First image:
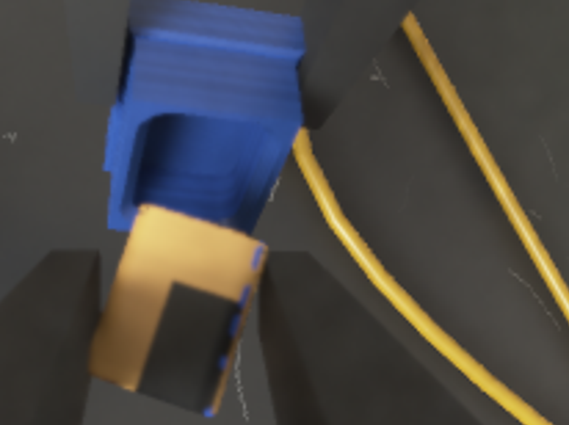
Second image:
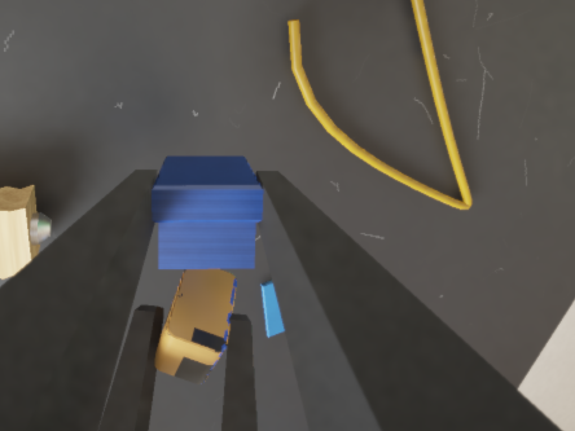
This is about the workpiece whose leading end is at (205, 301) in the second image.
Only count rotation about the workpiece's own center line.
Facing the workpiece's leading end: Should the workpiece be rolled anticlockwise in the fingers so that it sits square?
yes
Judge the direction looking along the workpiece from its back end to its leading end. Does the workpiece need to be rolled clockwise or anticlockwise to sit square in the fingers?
clockwise
